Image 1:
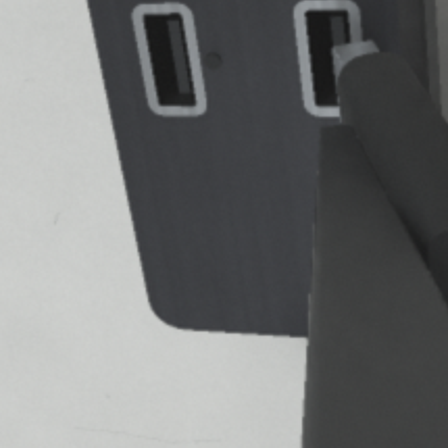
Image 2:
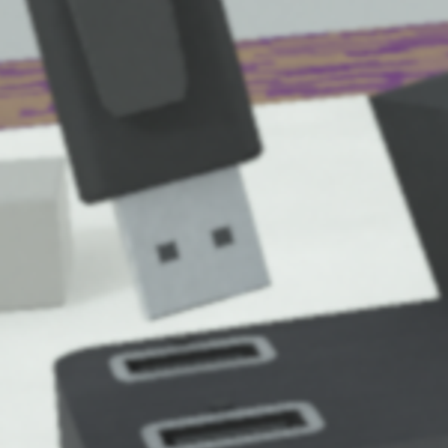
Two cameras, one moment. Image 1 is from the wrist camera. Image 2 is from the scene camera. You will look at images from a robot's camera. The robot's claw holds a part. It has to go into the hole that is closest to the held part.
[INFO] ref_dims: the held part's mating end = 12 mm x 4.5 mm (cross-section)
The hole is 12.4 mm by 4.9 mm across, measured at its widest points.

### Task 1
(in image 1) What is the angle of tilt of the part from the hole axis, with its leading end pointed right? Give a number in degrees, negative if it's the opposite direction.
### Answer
-15
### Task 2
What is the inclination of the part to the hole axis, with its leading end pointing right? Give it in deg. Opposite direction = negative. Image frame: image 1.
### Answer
-15
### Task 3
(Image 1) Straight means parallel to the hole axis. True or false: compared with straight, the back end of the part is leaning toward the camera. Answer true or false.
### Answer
true
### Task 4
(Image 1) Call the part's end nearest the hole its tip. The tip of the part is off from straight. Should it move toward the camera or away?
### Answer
toward
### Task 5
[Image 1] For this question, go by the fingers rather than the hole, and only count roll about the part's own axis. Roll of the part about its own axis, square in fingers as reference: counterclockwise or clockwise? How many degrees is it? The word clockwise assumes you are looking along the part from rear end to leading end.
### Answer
9° counterclockwise
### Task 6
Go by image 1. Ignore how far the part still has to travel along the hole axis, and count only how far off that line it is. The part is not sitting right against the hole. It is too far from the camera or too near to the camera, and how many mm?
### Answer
Too far from the camera, by 1.0 mm.
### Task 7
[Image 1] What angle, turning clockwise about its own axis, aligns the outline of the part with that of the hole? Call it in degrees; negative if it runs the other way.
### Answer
1
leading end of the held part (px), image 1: (357, 94)
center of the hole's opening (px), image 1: (331, 59)
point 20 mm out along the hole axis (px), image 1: (297, 155)
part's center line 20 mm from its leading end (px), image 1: (394, 166)
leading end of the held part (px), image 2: (208, 304)
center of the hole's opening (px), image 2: (192, 358)
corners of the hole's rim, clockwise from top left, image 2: (121, 359), (252, 341), (263, 357), (129, 376)
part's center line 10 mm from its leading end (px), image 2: (180, 202)
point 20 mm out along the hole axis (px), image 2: (178, 149)
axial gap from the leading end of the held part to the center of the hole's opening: 3.8 mm
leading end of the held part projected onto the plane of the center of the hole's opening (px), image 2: (210, 343)
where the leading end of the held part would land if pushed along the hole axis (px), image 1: (362, 77)
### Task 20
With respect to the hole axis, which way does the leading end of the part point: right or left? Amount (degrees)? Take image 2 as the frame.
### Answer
11° right
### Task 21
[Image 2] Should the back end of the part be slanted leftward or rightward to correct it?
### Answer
It should be slanted rightward.
